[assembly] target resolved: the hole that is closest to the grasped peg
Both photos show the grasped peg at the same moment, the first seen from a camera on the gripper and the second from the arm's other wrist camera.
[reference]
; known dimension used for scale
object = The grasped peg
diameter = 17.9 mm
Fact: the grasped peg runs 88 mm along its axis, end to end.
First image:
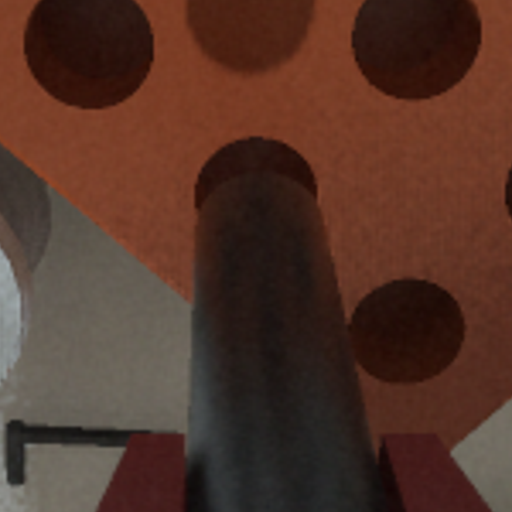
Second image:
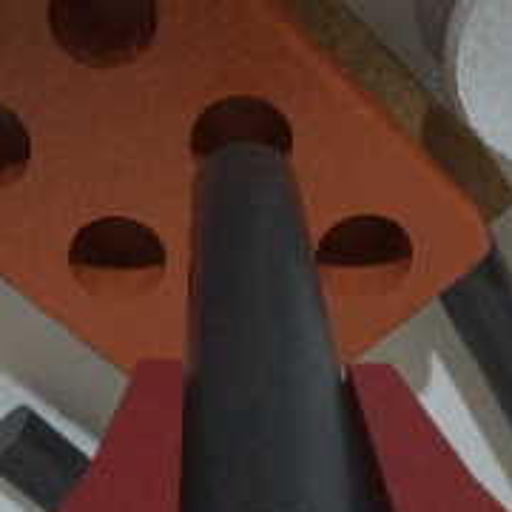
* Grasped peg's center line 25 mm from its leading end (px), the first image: [267, 316]
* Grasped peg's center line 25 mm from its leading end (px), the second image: [251, 262]
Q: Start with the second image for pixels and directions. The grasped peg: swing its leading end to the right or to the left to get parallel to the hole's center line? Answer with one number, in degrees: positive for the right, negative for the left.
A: 0
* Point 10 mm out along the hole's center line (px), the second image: [243, 167]
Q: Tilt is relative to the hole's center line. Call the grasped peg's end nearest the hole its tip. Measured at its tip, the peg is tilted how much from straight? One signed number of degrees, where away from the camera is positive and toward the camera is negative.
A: +2°
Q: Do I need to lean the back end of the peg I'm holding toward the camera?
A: No.
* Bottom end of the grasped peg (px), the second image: [245, 192]
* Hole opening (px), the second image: [241, 144]
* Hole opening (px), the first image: [255, 196]
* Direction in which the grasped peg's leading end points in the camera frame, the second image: [-0.02, -0.42, 0.91]
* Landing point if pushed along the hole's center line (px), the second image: [241, 149]
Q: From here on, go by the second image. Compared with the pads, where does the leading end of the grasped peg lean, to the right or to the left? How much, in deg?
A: 0 degrees
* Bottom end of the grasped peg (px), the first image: [260, 232]
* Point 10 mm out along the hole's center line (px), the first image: [258, 219]
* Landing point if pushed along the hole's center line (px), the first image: [255, 190]
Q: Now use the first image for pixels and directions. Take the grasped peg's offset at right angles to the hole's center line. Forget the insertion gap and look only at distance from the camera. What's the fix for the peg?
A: Move it away from the camera.
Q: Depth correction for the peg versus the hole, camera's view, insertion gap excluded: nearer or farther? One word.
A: farther
